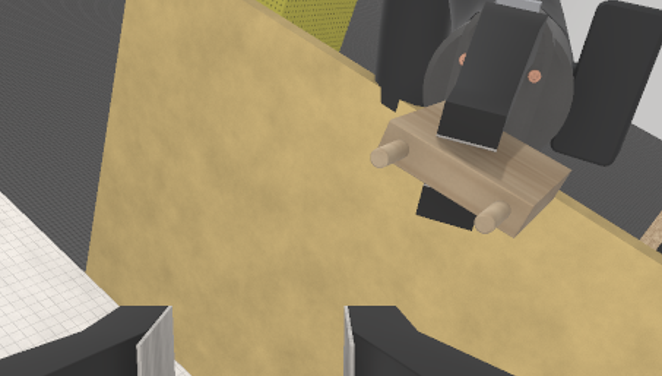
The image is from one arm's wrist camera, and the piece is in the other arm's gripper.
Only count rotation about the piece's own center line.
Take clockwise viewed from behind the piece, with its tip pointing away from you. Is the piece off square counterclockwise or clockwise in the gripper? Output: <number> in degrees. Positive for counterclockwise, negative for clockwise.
12

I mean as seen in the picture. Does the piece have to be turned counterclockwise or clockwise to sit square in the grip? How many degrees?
counterclockwise, 12°

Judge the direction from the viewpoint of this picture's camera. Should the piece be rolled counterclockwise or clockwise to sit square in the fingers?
counterclockwise

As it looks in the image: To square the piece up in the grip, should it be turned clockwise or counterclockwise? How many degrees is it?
counterclockwise, 12°
